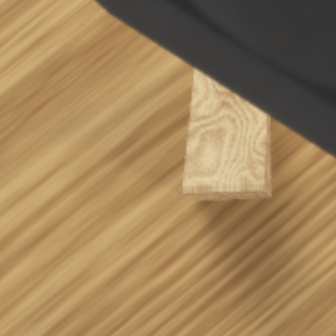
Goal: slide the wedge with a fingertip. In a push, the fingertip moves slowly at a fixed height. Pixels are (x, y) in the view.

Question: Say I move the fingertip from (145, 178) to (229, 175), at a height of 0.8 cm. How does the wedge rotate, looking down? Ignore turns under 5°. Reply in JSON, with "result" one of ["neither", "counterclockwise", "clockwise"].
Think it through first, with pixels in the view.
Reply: In the view, it goes mostly right.
The center of mass is at (230, 148).
The push's line passes below the center of mass.
Pushing right, below the center of mass, turns it counterclockwise.
Answer: {"result": "counterclockwise"}
